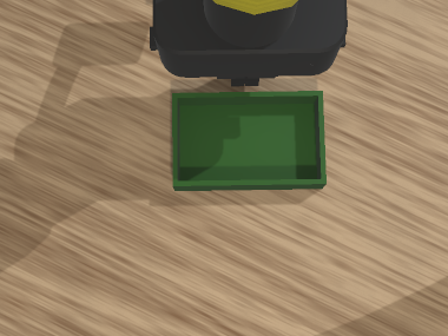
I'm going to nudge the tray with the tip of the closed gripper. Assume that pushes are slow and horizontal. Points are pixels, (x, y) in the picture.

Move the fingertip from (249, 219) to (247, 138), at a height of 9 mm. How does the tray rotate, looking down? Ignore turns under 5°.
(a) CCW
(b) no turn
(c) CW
b
